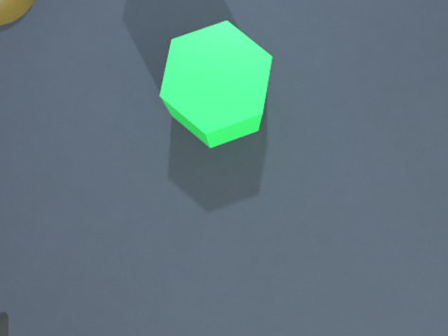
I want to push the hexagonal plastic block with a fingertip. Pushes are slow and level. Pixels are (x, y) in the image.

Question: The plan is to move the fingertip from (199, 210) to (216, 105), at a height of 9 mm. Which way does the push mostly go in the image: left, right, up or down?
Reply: up

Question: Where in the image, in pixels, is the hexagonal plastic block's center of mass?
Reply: (218, 88)

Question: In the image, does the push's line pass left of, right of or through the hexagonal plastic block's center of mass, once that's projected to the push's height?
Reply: Through it

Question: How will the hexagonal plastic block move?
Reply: It slides along with almost no turn.
